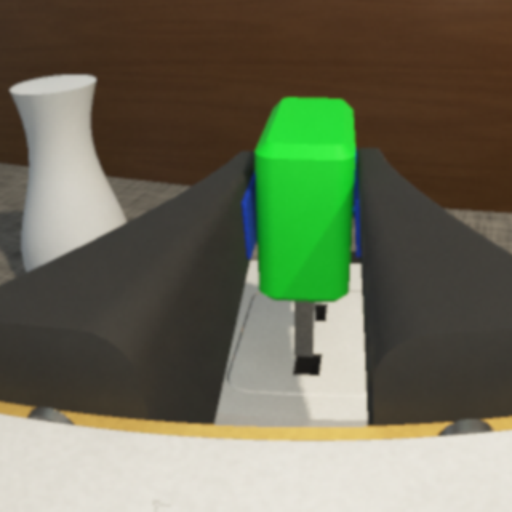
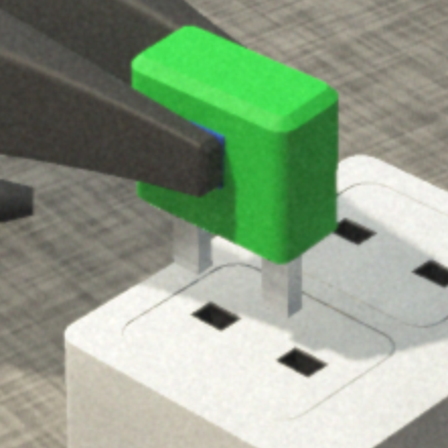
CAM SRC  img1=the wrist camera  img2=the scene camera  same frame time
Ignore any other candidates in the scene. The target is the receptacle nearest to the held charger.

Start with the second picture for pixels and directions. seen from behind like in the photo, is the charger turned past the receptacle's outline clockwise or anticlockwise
anticlockwise

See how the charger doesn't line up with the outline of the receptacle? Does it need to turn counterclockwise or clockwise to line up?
clockwise

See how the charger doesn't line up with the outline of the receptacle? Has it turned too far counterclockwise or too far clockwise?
counterclockwise

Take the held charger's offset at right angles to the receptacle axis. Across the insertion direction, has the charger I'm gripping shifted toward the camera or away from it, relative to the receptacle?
It has shifted away from the camera.

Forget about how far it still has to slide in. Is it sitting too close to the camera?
No

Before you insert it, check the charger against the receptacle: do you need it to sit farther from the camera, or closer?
Closer

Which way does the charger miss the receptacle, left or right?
left

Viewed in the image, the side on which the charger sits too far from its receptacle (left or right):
Left

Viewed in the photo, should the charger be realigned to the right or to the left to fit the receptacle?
Right
